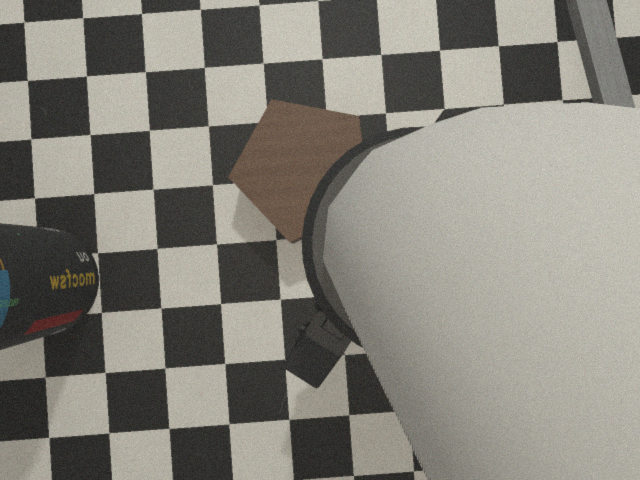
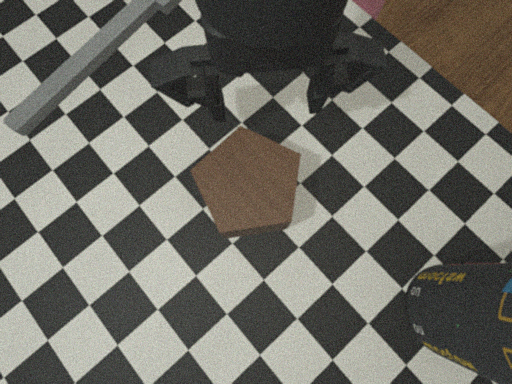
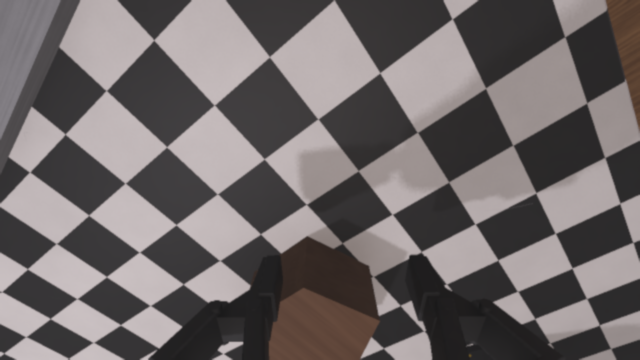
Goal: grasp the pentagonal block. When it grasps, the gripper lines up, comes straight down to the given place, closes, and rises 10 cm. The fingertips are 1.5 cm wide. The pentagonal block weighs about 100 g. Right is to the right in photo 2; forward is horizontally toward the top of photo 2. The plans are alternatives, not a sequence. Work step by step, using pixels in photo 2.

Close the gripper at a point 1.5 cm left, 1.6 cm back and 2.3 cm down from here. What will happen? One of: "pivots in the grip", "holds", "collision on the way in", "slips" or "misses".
Open fingertips: (209, 143) and (285, 137)
Their height above the table: 1.8 cm
Way in: clear.
The fingers overlap it by 2.3 cm from their tips.
They meet a corner or a slope.
That's too steep for friction to hold.
Answer: slips

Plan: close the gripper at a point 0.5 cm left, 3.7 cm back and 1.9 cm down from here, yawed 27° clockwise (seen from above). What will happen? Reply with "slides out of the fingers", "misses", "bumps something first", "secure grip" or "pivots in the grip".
Open fingertips: (223, 149) and (296, 177)
Their height above the table: 2.2 cm
Way in: a finger hits the pentagonal block at (214, 148).
Answer: bumps something first

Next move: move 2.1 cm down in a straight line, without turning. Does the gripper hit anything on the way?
Path of the gripper's tip: (266, 107) to (265, 120)
Height above the table: 4.1 cm to 2.0 cm
Nothing is in the way.
Answer: No.

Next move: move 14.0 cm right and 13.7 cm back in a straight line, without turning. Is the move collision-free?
Path of the gripper's tip: (266, 107) to (494, 303)
Height above the table: 4.1 cm to 4.1 cm
After 1.0 cm, a finger hits the pentagonal block at (235, 130).
Answer: No.

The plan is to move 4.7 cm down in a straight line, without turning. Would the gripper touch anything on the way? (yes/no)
Path of the gripper's tip: (266, 107) to (265, 134)
Height above the table: 4.1 cm to -0.6 cm
After 4.2 cm, a finger hits the table at (308, 137).
Answer: yes
